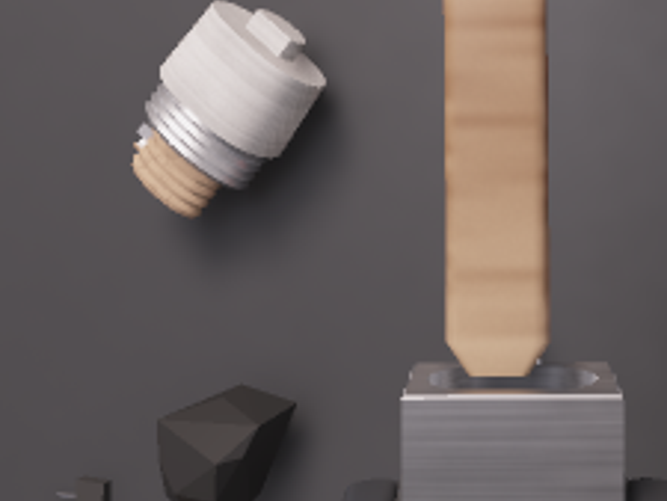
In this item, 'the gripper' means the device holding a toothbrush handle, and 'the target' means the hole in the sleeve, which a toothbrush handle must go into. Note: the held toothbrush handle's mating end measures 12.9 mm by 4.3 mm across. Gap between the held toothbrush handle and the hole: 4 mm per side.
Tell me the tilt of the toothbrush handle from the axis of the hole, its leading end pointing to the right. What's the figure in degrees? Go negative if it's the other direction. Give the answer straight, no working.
0
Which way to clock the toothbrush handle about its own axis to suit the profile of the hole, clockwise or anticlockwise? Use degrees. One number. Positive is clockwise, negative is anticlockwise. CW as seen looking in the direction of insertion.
0
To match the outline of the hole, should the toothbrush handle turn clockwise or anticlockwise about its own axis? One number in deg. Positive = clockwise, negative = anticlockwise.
0
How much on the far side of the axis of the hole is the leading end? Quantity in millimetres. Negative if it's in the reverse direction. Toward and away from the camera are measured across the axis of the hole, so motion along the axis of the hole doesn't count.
1.4
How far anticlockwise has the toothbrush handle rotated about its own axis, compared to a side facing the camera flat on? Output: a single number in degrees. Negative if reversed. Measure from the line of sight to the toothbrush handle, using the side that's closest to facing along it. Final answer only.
-1
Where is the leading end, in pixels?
(498, 373)
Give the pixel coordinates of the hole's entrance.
(511, 377)
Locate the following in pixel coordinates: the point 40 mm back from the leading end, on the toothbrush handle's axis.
(495, 53)
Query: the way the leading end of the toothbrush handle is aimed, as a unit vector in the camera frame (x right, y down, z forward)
[0.01, 1.00, 0.00]
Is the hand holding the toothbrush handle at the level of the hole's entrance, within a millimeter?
yes
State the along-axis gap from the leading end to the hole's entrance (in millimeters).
0.2 mm
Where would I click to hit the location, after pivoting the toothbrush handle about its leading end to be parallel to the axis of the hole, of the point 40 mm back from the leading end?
(495, 53)
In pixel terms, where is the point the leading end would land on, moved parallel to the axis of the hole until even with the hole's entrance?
(498, 375)
